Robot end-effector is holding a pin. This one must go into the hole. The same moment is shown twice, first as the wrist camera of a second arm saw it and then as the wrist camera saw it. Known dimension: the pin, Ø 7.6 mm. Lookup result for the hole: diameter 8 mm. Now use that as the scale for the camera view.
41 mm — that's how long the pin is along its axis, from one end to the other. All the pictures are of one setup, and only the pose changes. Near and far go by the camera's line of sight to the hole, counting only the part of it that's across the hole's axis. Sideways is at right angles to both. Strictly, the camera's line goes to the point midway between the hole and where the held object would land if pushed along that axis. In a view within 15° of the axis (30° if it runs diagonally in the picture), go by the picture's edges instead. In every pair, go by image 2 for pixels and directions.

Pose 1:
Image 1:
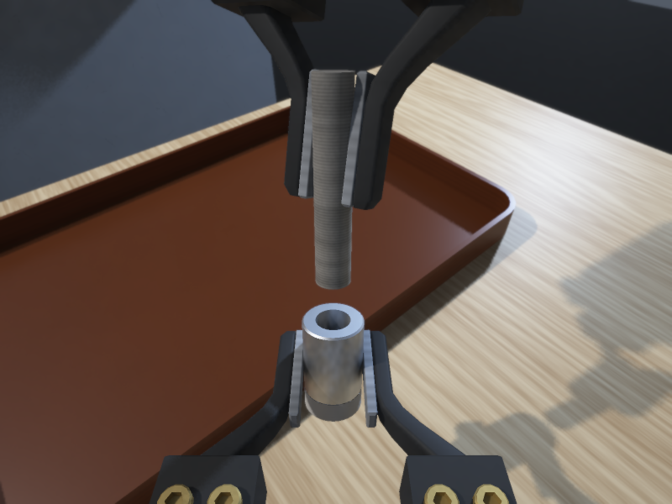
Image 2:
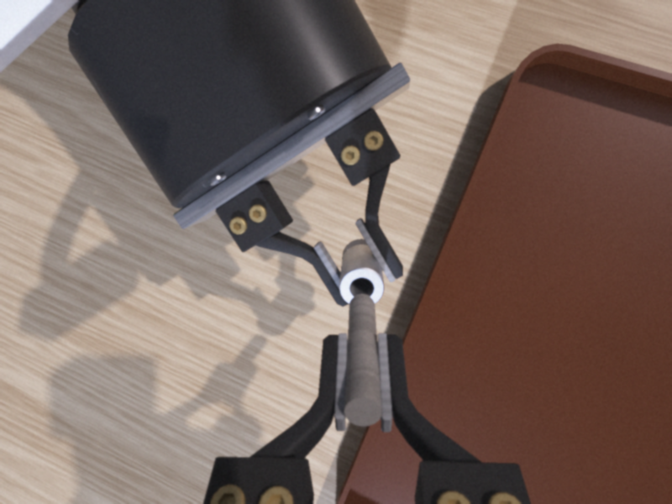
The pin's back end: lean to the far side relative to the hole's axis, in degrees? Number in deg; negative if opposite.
0
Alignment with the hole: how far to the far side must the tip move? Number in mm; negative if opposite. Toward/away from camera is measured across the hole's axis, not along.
0.0
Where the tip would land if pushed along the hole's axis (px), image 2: (361, 288)
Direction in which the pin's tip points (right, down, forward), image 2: [0.06, -0.40, 0.91]

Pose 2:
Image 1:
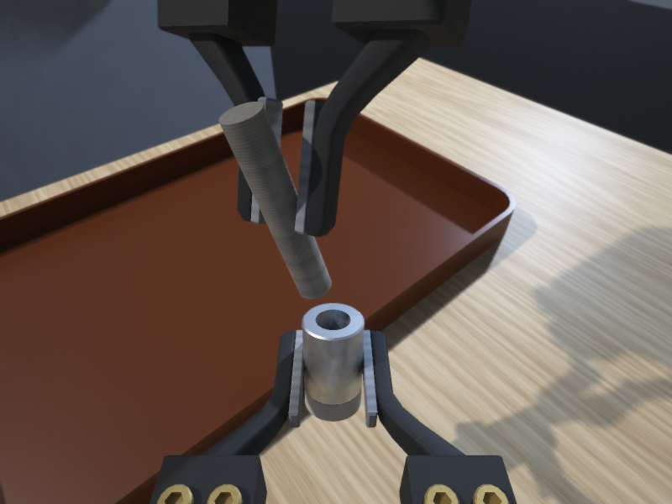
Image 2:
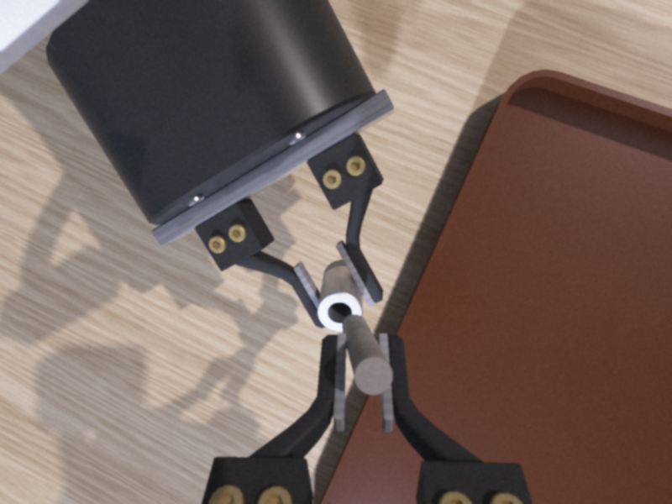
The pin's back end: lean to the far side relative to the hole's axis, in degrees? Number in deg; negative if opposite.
-21
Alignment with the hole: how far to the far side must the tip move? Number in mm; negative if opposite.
0.2
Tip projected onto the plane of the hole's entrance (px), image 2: (354, 313)
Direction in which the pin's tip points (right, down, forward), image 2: [-0.04, -0.06, 1.00]

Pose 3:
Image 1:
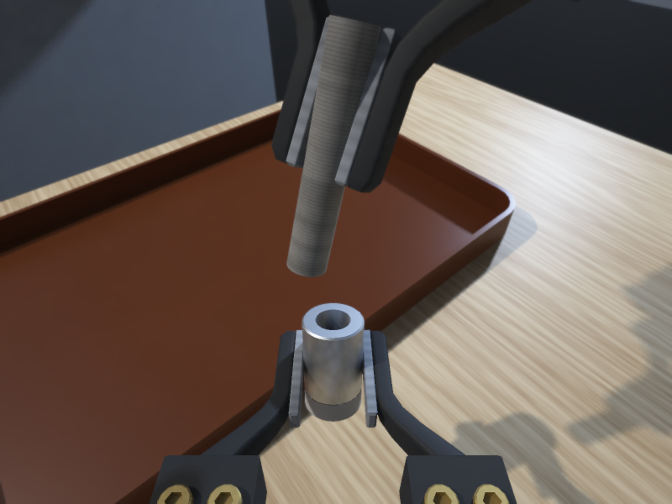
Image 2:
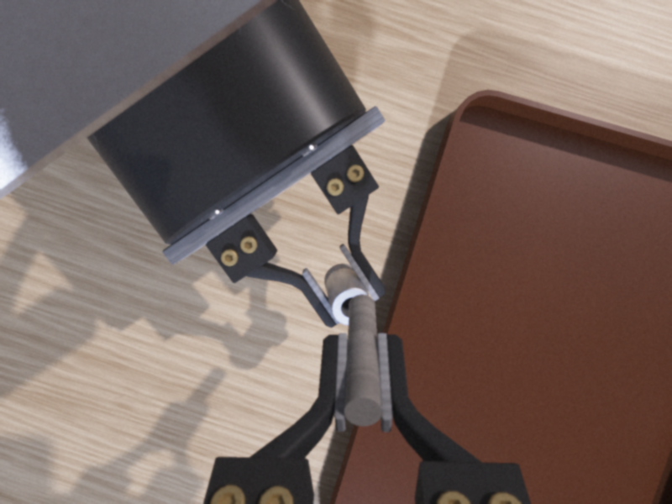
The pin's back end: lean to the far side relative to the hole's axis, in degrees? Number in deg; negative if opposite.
1
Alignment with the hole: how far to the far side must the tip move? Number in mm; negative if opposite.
9.3
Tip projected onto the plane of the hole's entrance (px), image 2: (351, 281)
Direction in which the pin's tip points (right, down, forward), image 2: [0.06, -0.40, 0.91]

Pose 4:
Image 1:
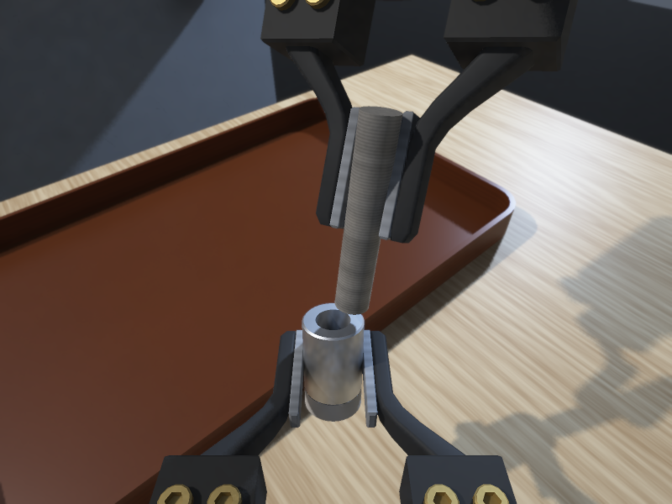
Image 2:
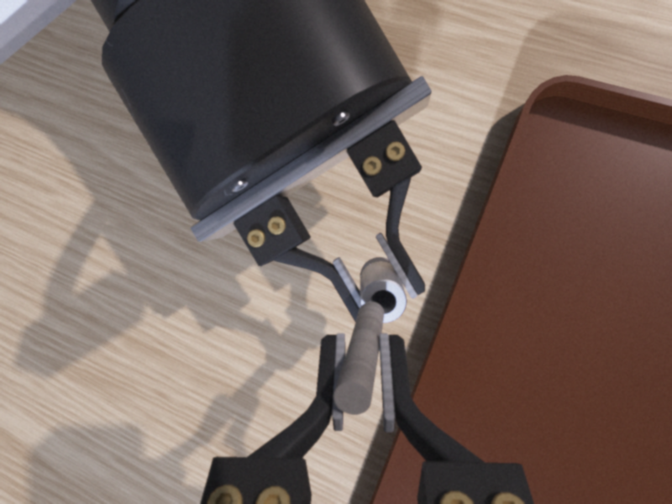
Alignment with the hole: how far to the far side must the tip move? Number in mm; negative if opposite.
-1.5
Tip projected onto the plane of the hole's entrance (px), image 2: (371, 307)
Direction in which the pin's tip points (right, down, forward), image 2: [0.18, -0.27, 0.95]

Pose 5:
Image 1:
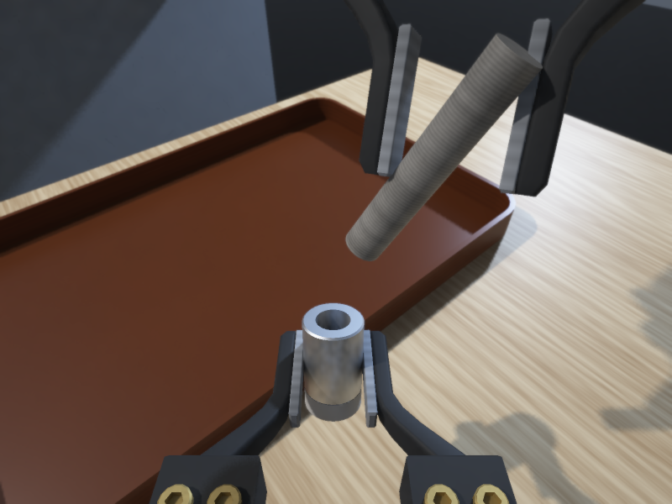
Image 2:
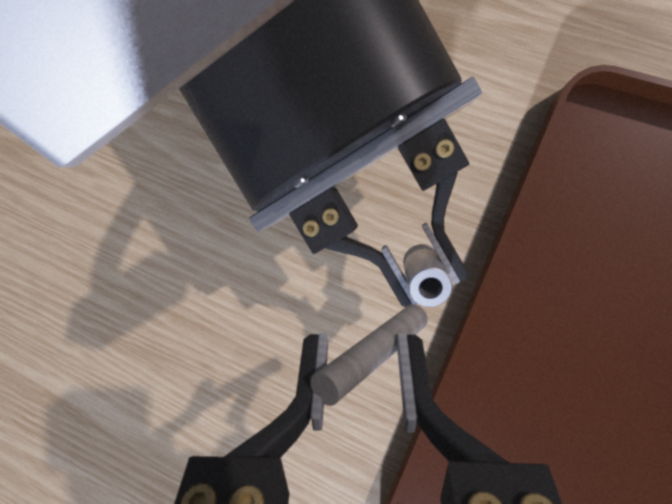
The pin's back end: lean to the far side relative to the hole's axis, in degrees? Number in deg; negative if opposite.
-13
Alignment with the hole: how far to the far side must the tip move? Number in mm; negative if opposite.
2.6
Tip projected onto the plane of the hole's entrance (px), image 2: (408, 286)
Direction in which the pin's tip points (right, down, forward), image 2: [0.61, -0.25, 0.75]

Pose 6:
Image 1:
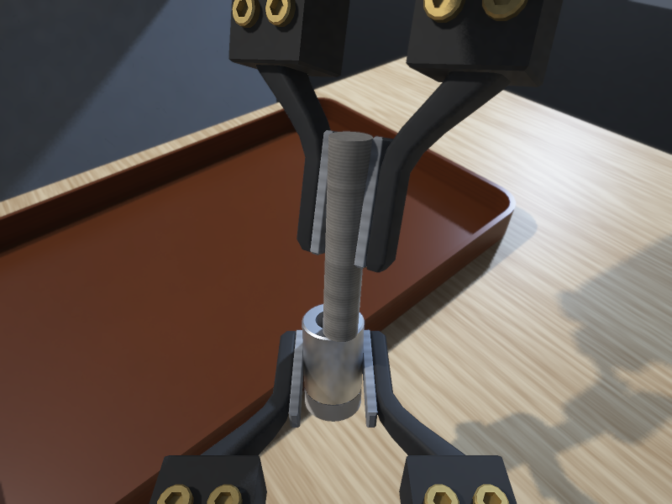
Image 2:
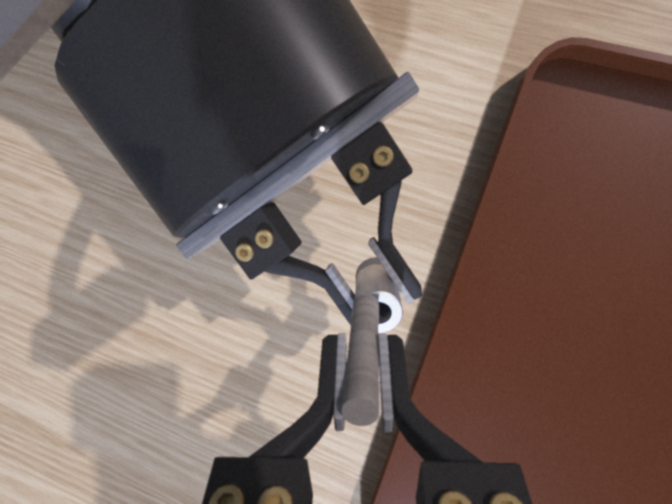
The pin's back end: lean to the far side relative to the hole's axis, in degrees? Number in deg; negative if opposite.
0
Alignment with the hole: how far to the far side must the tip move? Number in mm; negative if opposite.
3.1
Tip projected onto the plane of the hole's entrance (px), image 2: (365, 304)
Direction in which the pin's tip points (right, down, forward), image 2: [0.10, -0.41, 0.91]
